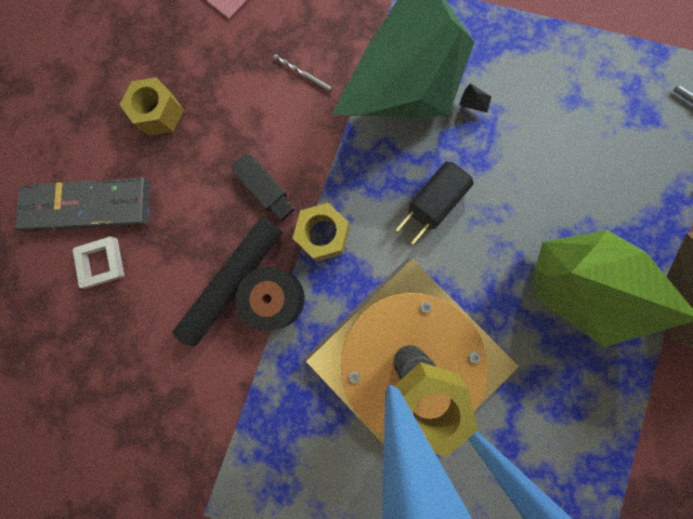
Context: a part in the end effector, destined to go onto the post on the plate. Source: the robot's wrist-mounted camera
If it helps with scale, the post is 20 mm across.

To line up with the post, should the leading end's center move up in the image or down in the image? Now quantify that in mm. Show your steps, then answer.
Leading end at x=429, y=398, post at x=420, y=376
Gap along the axis ≈ 2.8 mm
Pushed straight on, it lands at x=427, y=396
Its miss has a component of 19.4 px down in the image
Scale that way ≈ 2.05 px/mm
Offset = 19.4 / 2.05 = 9.5 mm
Answer: 9.5 mm up
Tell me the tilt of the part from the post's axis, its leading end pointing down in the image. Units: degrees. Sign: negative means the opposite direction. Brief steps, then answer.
Leading end at x=429, y=398
10 mm back along its center line: x=433, y=408
If it were straight, that would be at x=434, y=406
The difference has a component of 2.4 px down in the image
At about 2.25 px/mm, that's 2.4 / 2.25 = 1.1 mm
Its back end leans asin(1.1 / 10) = 6° that way, so its leading end points up in the image
Answer: -6
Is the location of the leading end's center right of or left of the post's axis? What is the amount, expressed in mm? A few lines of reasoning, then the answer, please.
Leading end at x=429, y=398, post at x=420, y=376
Gap along the axis ≈ 2.8 mm
Pushed straight on, it lands at x=427, y=396
Its miss has a component of 7.1 px right
Scale that way ≈ 2.01 px/mm
Offset = 7.1 / 2.01 = 3.5 mm
Answer: 3.5 mm right
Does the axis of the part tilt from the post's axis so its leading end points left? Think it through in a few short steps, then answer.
Leading end at x=429, y=398
10 mm back along its center line: x=433, y=408
If it were straight, that would be at x=434, y=406
The difference has a component of 1.1 px left
At about 2.2 px/mm, that's 1.1 / 2.2 = 0.5 mm
Its back end leans asin(0.5 / 10) = 3° that way, so its leading end points right
Answer: No
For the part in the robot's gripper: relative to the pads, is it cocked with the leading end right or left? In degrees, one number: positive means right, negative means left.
0
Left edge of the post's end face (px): x=402, y=376
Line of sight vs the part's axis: 27 deg
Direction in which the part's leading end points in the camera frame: [0.07, -0.04, 1.00]
